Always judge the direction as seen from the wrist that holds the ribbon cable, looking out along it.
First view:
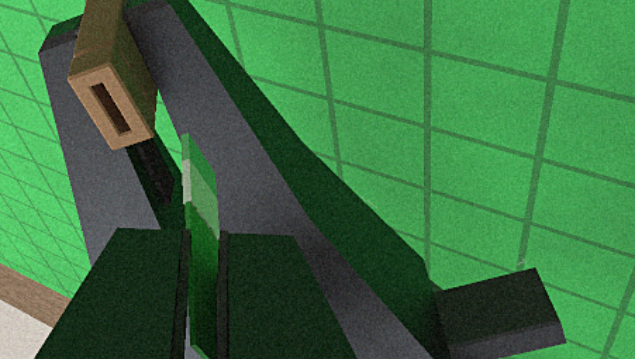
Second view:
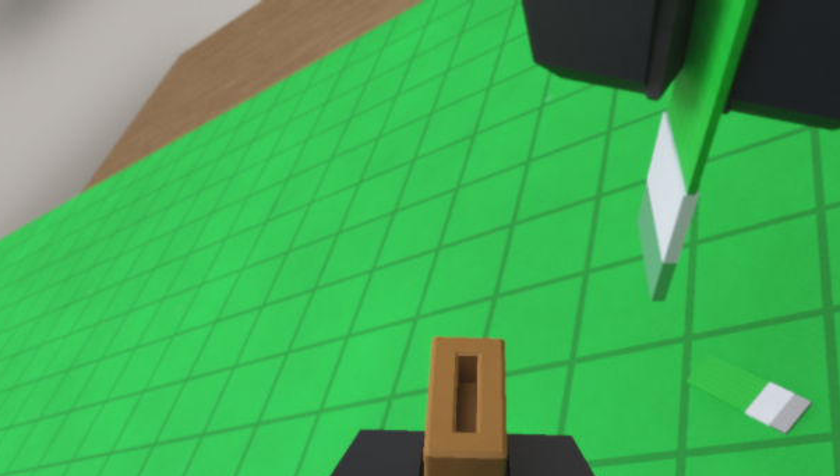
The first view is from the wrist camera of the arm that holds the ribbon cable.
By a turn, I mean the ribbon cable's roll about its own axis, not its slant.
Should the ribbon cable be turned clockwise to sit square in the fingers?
yes

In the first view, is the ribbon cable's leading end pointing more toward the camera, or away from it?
away

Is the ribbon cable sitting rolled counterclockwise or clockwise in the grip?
counterclockwise
